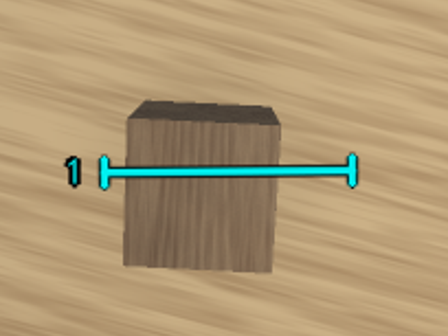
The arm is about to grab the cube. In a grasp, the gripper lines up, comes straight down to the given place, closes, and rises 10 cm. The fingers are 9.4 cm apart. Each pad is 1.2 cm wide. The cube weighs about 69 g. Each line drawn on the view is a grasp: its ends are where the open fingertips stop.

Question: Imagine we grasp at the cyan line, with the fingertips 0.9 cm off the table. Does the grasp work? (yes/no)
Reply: yes
